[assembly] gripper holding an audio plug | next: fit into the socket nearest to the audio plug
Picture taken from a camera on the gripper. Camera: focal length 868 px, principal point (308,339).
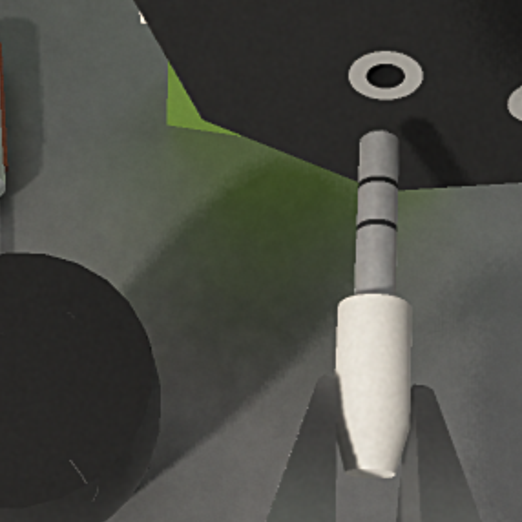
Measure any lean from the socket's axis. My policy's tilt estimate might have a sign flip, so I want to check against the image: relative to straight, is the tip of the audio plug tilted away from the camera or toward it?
The tip is tilted toward the camera.
